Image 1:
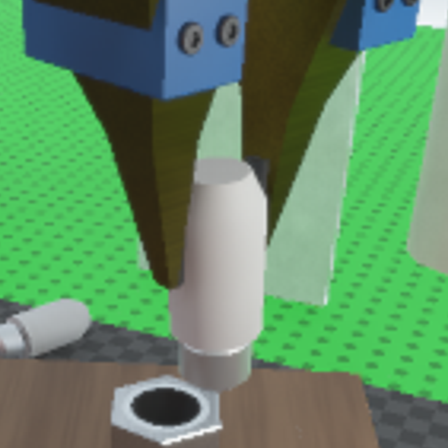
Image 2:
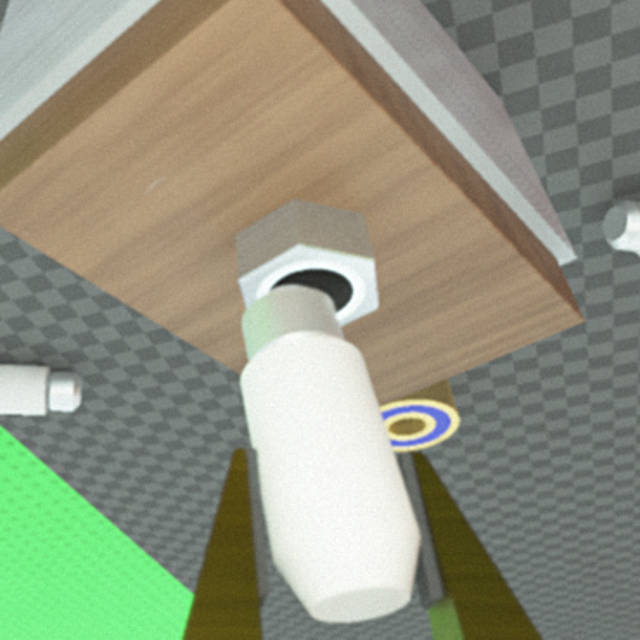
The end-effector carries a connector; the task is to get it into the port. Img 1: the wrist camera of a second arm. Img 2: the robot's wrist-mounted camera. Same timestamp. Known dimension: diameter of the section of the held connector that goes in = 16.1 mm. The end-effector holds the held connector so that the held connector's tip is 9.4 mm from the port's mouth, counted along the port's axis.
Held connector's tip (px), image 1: (215, 377)
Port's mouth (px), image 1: (166, 406)
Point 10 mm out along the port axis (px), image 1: (167, 370)
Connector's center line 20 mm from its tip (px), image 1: (215, 301)
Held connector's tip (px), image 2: (285, 306)
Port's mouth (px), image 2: (310, 295)
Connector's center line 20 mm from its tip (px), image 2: (310, 406)
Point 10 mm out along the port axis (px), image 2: (317, 338)
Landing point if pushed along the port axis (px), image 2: (280, 265)
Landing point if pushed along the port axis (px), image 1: (212, 411)
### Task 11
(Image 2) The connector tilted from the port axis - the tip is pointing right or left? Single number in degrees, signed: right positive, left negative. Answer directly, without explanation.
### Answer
-6
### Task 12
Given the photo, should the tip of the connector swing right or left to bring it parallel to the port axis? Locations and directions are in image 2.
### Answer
Right
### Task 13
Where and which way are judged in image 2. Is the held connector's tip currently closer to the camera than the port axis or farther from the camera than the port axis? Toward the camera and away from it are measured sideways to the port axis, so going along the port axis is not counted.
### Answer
Closer
